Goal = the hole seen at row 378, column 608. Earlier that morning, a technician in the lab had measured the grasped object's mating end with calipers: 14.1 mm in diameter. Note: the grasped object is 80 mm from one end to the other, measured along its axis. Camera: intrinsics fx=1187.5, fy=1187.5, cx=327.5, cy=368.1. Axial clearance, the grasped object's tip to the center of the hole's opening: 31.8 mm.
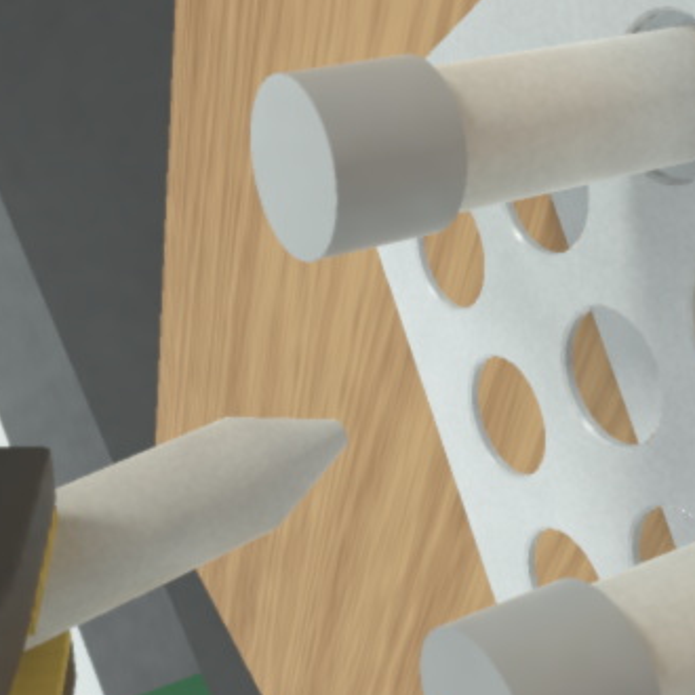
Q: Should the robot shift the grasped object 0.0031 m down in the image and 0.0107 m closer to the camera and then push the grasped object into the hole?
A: Not yet. Swing the grasped object's tail end 7 degrees up in the image and 2 degrees farther from the camera, pivoting on its tip. Then make that move, and push it straight in.
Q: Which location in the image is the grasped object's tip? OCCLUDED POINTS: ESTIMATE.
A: (339, 433)
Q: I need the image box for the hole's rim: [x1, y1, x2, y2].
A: [562, 308, 659, 447]
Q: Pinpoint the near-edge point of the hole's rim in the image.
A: (654, 365)
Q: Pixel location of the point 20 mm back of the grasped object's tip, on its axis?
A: (193, 499)
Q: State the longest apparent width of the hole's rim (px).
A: 144
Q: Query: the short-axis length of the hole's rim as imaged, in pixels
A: 89
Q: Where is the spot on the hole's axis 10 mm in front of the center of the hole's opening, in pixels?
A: (542, 398)
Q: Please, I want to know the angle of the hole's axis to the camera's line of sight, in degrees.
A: 53
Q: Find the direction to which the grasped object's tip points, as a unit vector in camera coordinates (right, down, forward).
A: [0.82, -0.34, 0.46]
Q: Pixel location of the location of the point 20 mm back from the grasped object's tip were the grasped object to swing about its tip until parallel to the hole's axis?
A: (183, 479)
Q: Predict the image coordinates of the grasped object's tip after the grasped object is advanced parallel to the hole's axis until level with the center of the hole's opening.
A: (552, 369)
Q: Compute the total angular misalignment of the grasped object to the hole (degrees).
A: 7
